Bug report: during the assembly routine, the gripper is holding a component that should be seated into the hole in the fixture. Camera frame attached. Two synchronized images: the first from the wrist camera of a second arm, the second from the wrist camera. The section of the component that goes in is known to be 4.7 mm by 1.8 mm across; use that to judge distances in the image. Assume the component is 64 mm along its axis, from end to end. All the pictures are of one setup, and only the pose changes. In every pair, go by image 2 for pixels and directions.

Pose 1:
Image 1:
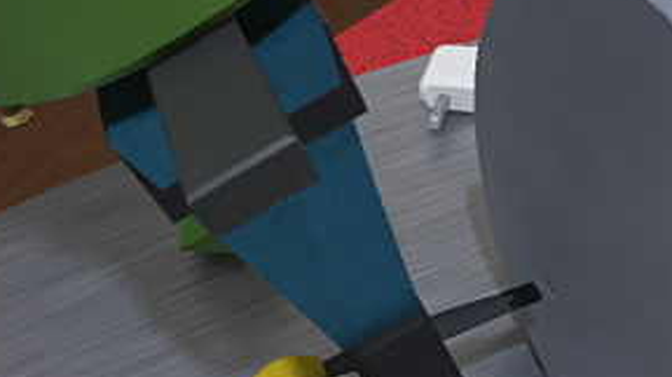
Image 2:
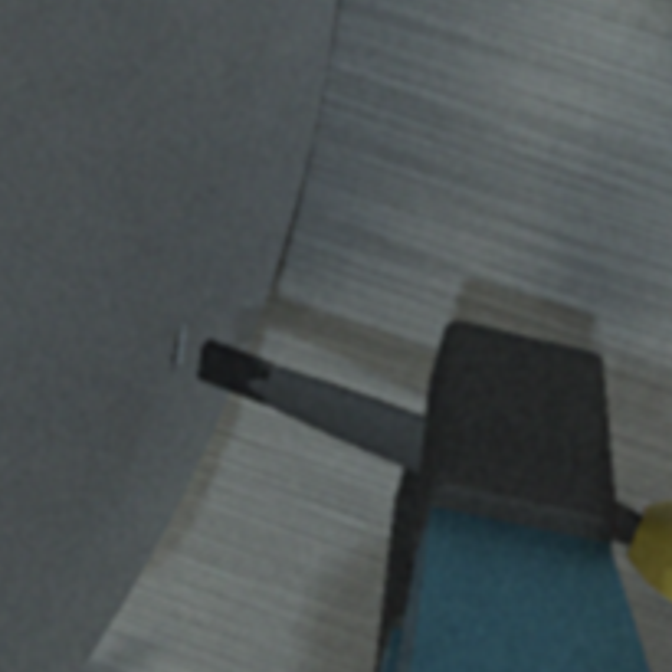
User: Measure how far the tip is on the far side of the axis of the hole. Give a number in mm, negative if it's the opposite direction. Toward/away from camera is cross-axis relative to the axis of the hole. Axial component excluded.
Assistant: +0.3
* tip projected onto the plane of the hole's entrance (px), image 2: [179, 349]

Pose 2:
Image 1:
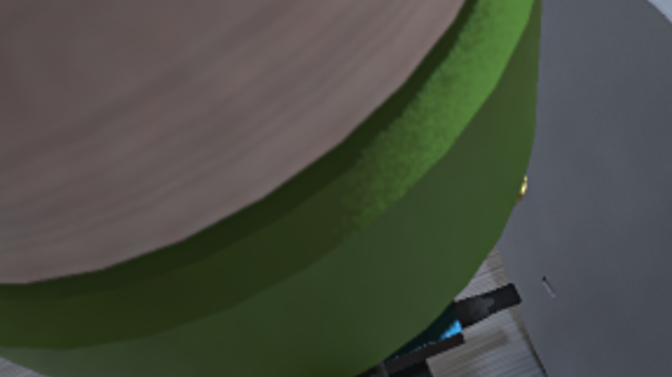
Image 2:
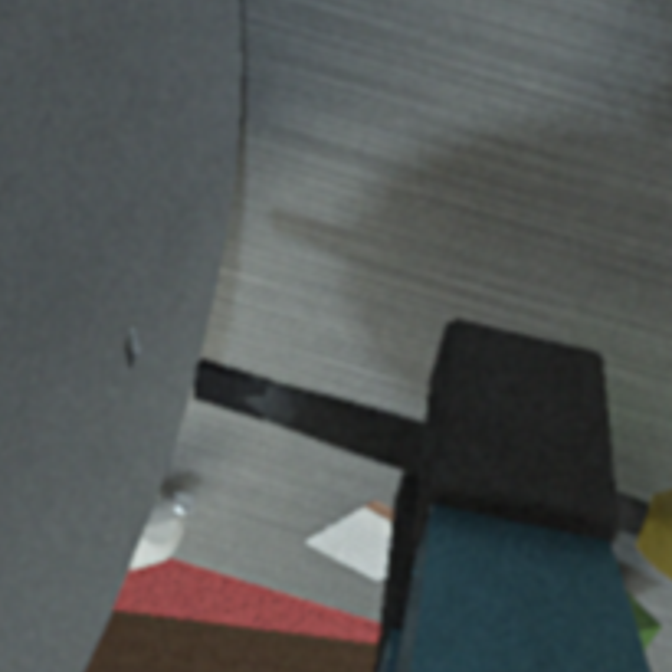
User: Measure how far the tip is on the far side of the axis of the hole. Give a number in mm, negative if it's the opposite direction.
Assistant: +0.9
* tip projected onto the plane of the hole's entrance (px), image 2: [131, 356]

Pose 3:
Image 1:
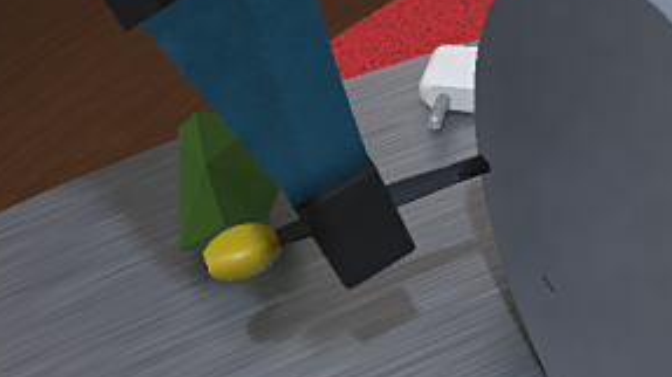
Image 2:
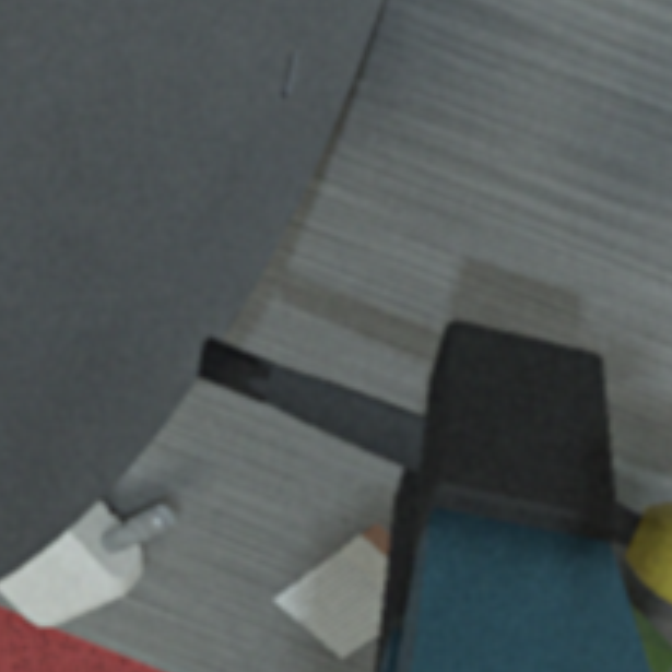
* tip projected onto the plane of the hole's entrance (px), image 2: [178, 345]

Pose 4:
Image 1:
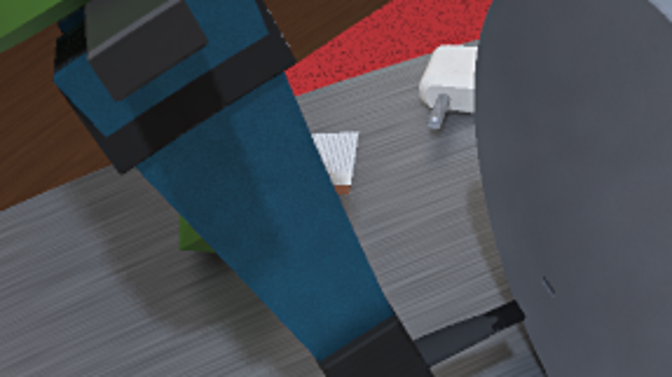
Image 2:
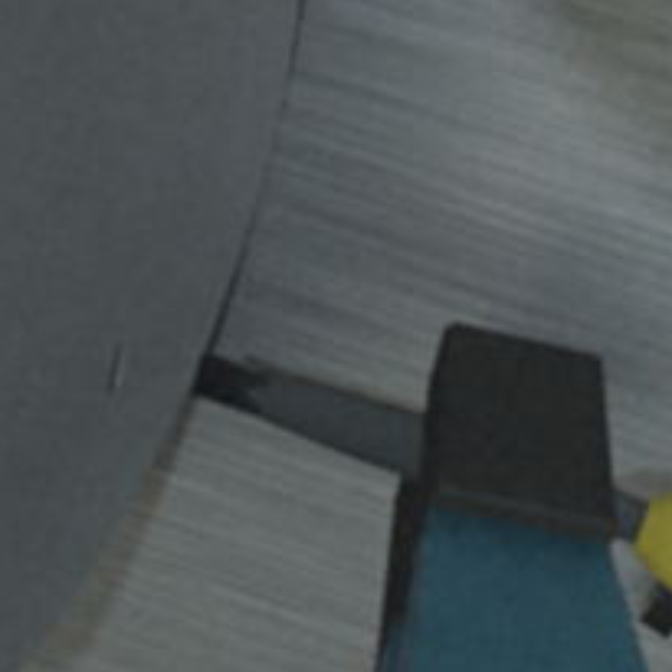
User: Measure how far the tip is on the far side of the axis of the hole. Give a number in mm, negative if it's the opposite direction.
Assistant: -0.3
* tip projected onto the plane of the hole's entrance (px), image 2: [126, 343]
